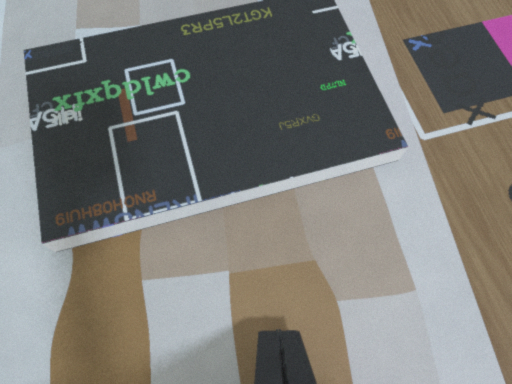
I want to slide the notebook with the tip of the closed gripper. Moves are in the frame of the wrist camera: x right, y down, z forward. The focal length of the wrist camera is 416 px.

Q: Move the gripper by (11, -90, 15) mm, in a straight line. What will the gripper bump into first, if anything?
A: Nothing
